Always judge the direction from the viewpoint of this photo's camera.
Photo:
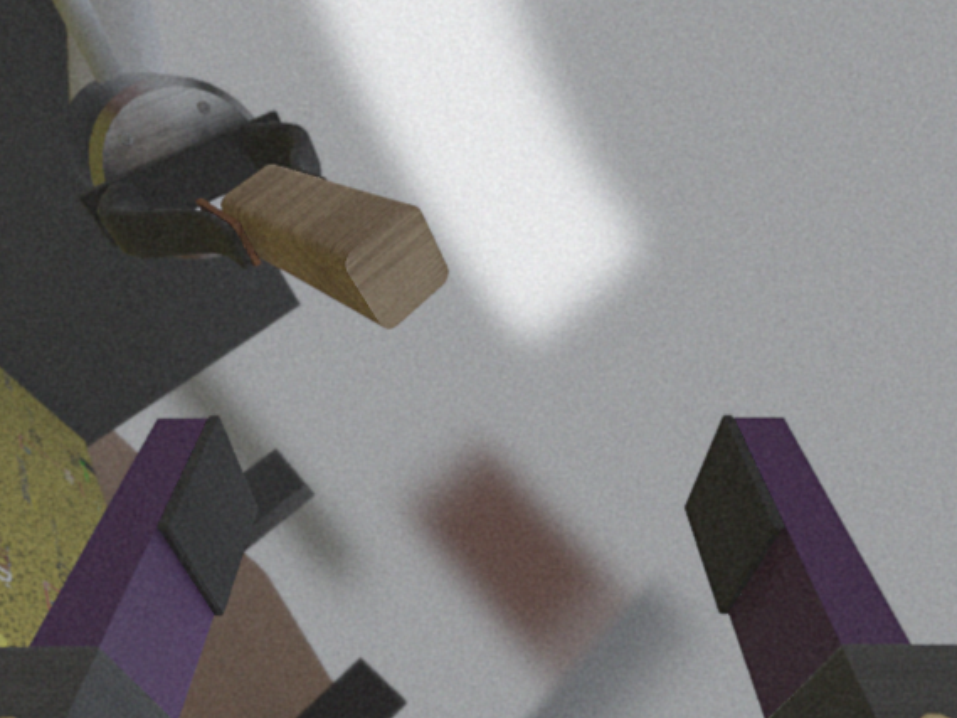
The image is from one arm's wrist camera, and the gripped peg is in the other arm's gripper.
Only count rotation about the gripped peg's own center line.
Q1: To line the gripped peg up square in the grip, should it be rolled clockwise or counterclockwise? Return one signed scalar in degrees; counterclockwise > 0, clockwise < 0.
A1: -9
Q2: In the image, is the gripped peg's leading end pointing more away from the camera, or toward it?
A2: toward
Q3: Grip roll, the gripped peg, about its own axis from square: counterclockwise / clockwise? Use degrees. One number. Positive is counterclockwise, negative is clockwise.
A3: 9
